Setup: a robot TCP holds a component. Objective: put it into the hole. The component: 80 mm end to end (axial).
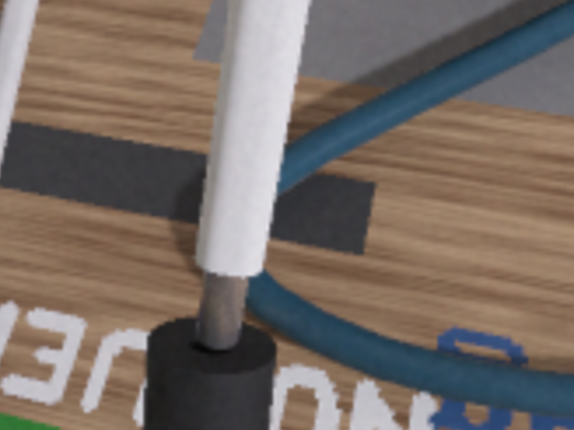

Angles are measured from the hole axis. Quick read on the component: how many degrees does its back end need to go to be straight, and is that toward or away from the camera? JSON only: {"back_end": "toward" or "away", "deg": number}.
{"back_end": "away", "deg": 10}
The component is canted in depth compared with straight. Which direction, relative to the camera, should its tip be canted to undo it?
Toward the camera
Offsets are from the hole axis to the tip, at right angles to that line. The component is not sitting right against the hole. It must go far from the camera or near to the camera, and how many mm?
Far from the camera, by 2.5 mm.
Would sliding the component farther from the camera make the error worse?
No
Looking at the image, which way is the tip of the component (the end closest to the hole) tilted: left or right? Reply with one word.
left
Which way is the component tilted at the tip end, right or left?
Left
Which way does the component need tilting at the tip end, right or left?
Right
